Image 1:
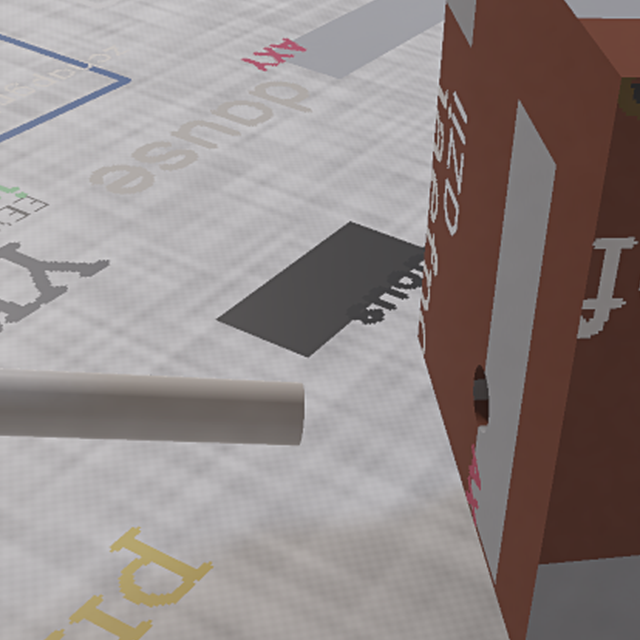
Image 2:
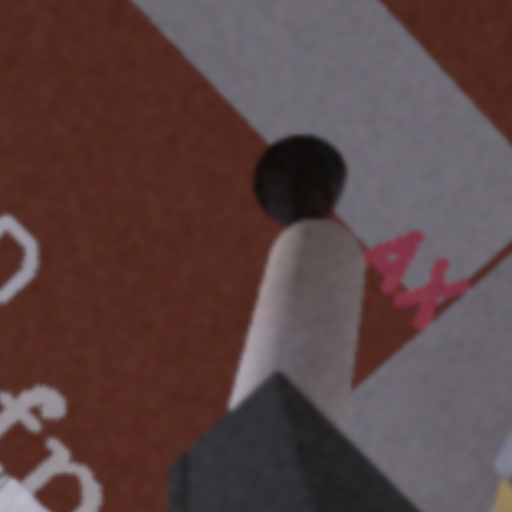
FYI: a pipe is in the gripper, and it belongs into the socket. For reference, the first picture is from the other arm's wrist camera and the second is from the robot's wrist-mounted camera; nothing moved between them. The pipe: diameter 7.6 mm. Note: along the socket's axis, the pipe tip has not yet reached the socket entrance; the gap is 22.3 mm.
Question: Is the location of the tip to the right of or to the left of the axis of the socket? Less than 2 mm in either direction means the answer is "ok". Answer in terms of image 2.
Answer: ok
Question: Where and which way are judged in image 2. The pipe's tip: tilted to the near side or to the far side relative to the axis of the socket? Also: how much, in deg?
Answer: far side, 4°
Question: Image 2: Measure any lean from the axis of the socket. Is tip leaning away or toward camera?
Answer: away
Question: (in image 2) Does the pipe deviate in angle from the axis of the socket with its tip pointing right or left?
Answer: right
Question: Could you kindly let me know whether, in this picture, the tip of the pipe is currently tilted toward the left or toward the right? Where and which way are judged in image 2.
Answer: The tip is tilted toward the right.
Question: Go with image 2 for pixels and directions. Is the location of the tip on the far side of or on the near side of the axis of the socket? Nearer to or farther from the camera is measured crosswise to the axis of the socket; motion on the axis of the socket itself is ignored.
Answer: far side
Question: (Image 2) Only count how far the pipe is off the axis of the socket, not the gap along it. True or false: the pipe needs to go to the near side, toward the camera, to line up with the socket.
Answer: True
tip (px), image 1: (300, 414)
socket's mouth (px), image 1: (481, 398)
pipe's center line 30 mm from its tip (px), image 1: (35, 403)
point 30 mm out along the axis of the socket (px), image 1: (234, 413)
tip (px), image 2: (317, 266)
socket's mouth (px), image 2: (301, 181)
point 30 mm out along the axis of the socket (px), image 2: (315, 290)
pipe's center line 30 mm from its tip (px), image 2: (295, 375)
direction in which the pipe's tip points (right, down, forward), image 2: [0.10, -0.36, 0.93]
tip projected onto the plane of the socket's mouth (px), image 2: (306, 187)
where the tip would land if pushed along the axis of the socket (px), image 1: (480, 403)
